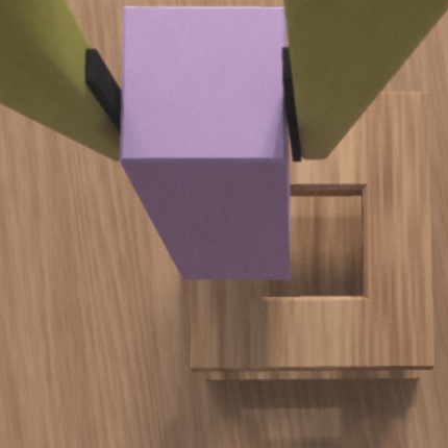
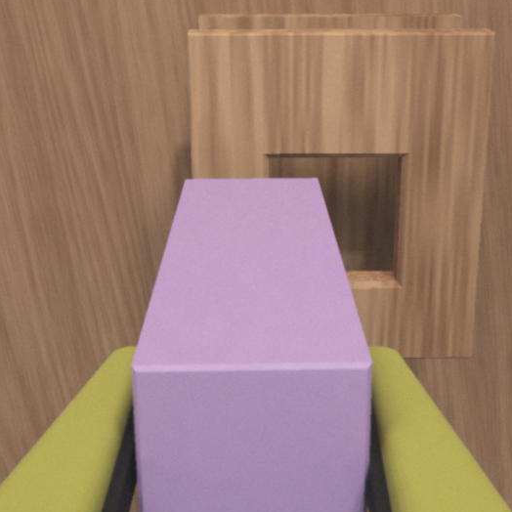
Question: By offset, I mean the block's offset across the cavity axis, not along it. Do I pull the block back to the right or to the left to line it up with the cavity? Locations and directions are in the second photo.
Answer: right
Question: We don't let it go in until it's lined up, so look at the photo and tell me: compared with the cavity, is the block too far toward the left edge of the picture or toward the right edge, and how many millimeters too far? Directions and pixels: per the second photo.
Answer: Toward the left edge, 17 mm
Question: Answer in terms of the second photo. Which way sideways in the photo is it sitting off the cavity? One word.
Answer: left
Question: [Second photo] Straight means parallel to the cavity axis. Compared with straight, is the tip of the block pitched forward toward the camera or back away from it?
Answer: The tip is pitched back away from the camera.
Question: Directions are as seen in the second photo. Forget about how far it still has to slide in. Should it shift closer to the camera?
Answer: No
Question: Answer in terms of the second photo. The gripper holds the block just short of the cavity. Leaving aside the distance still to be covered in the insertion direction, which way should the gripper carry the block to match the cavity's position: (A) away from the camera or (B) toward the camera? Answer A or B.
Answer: A
